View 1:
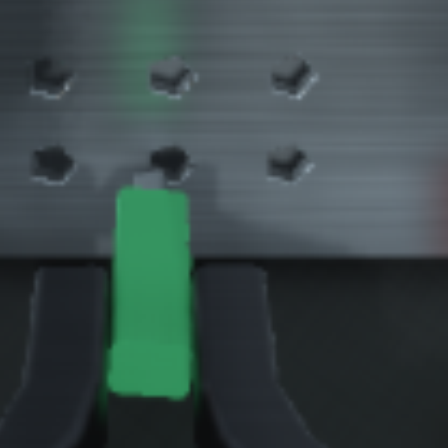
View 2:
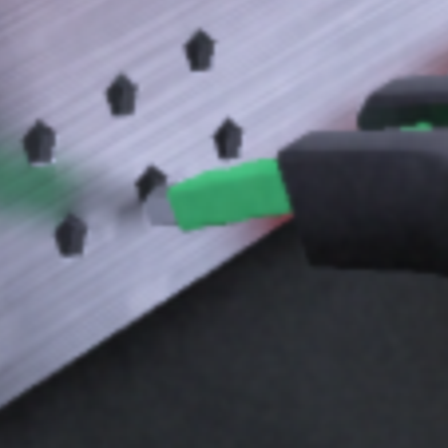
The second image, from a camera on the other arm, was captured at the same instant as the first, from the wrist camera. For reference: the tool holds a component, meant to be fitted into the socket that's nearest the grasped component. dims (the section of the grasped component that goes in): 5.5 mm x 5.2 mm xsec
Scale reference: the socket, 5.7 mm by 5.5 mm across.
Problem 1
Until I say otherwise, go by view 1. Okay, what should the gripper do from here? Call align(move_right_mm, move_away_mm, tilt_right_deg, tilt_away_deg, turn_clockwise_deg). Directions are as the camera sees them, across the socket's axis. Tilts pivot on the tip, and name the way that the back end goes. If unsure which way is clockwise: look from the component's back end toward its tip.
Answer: align(2.4, -1.7, 0, 10, -5)
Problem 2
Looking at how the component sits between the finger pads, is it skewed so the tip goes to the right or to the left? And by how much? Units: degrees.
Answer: 0°
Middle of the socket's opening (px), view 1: (170,165)
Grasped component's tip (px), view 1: (151,188)
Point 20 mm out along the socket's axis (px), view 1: (172,259)
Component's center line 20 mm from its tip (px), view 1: (151,261)
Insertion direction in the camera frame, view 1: [0.00, -0.36, 0.93]
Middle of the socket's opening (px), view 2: (152,188)
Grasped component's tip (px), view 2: (159,208)
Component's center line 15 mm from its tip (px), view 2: (241,192)
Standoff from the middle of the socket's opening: 2.6 mm
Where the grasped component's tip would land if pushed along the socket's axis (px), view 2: (144,208)
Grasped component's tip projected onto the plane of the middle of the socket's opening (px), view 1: (151,177)
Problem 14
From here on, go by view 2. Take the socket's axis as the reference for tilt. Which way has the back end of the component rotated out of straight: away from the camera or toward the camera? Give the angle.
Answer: Toward the camera, 4°
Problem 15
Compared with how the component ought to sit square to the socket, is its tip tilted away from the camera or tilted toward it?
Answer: Away from the camera
